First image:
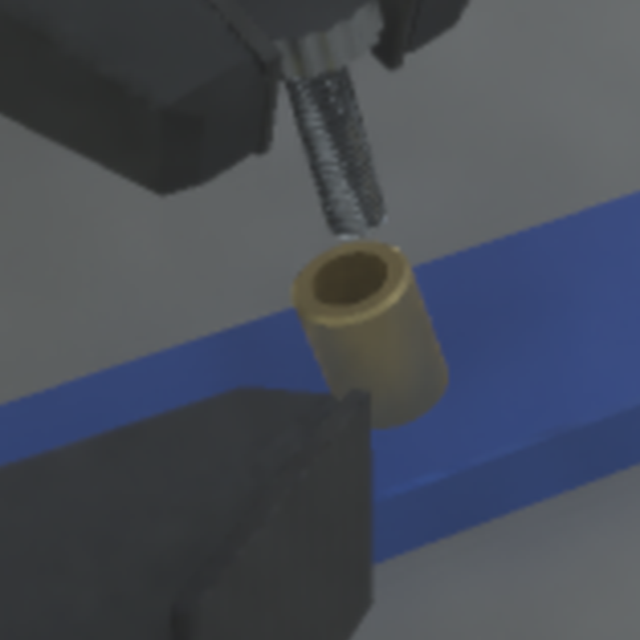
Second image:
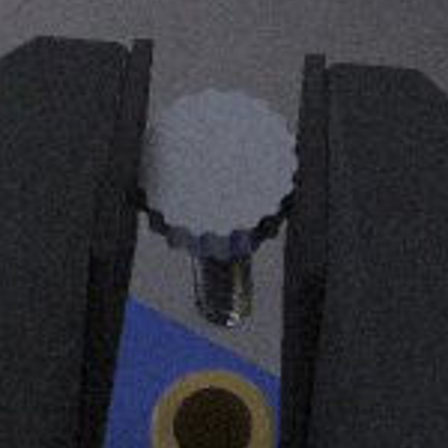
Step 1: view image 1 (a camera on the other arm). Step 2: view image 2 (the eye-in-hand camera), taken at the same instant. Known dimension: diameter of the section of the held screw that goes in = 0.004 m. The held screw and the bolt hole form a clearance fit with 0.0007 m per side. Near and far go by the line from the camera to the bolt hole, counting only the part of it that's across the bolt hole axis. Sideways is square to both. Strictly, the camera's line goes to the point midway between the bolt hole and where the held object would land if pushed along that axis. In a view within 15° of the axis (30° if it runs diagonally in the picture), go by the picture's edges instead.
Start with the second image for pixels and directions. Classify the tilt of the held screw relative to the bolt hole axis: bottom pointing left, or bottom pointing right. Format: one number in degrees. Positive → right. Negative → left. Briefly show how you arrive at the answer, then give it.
Bottom at (224, 301)
10 mm back along its center line: (220, 231)
If it were straight, that would be at (231, 232)
The difference has a component of 11.1 px left
At about 16.21 px/mm, that's 11.1 / 16.21 = 0.7 mm
Its top leans asin(0.7 / 10) = 4° that way, so its bottom points right
So: 4
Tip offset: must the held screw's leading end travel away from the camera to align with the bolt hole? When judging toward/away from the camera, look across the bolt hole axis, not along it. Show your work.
The second image: bottom at (224, 301), bolt hole at (212, 426)
The first image: bottom at (357, 220), bolt hole at (349, 278)
Let g be the gap along the axis, d the offset away from the second image's camera, and s the offset to the right in the second image
s ≈ -0.1 mm
In the second image it looks 7.7 mm out along the axis: 0.36 g + 0.93 d = 7.7
In the first image it looks 3.6 mm out along the axis: 0.73 g - 0.64 d - 0.25 s = 3.6
Solving: g = 9.1 mm, d = 4.8 mm
So: no
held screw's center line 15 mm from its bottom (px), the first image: (307, 46)
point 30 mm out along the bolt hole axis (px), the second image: (234, 222)
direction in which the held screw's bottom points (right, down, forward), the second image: [-0.02, 0.65, 0.76]
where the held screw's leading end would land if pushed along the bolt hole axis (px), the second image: (218, 357)
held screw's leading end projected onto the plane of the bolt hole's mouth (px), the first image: (391, 308)
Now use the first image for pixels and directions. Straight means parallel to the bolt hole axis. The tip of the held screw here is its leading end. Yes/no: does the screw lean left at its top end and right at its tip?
no
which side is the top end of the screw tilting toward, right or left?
right
